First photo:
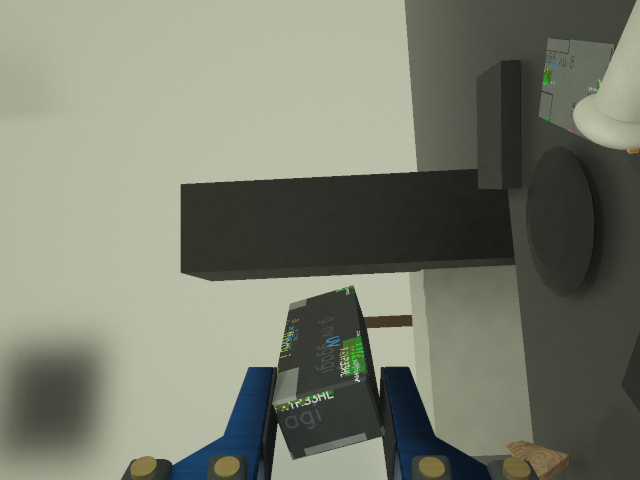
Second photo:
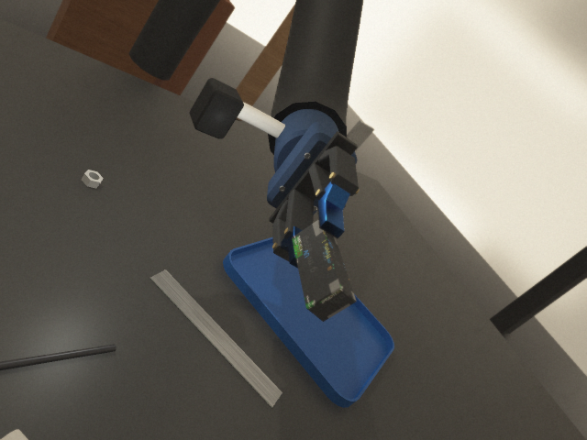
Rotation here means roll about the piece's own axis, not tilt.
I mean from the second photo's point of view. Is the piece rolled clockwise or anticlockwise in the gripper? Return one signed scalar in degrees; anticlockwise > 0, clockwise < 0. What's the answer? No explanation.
-17
